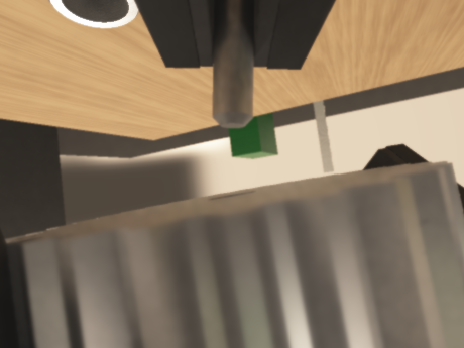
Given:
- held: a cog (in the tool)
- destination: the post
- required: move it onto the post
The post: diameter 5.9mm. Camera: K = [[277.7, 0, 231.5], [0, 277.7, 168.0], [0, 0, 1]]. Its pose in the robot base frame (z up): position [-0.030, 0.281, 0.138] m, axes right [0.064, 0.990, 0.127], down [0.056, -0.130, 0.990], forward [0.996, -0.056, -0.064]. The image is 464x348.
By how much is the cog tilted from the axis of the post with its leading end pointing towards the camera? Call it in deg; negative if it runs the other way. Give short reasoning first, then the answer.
If it were straight, the cog would be seen about 92° from end-on
It's seen about 92° from end-on
Its tail end leans 92 - 92 = 0°
Final answer: 0
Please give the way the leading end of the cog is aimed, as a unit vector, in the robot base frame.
[-0.01, -0.05, -1.00]
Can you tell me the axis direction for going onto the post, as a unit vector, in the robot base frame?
[0.00, 0.14, -0.99]
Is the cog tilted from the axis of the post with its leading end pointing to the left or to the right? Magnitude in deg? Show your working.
Leading end at (231, 195)
10 mm back along its center line: (243, 266)
If it were straight, that would be at (230, 267)
The difference has a component of 13.6 px to the right
At about 7.19 px/mm, that's 13.6 / 7.19 = 1.9 mm
Its tail end leans asin(1.9 / 10) = 11° that way, so its leading end points to the left
Final answer: Left, 11°
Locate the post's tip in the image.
(232, 125)
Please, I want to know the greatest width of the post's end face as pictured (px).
24 px
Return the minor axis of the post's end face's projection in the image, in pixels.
5 px
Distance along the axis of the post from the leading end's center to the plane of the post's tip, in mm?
9.9 mm
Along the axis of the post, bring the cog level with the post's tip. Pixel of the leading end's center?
(232, 126)
